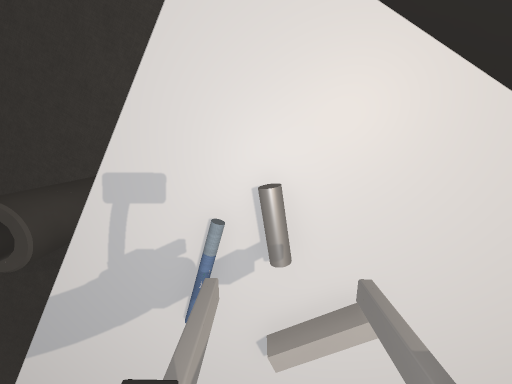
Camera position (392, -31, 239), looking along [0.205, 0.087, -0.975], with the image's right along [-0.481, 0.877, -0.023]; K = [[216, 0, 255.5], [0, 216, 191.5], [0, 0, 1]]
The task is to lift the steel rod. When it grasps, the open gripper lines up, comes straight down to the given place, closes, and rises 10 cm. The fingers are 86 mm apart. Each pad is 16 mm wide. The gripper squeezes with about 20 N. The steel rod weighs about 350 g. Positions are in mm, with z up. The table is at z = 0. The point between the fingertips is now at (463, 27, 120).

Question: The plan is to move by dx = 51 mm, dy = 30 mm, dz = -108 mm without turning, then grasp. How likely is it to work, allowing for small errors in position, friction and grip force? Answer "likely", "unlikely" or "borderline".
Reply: unlikely

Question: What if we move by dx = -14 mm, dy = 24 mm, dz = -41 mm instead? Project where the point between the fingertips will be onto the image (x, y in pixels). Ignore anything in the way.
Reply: (316, 256)

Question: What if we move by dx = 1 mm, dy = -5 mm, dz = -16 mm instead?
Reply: (277, 273)

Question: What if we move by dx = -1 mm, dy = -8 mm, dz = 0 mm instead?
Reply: (277, 282)

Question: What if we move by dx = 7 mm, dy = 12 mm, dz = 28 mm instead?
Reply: (308, 347)
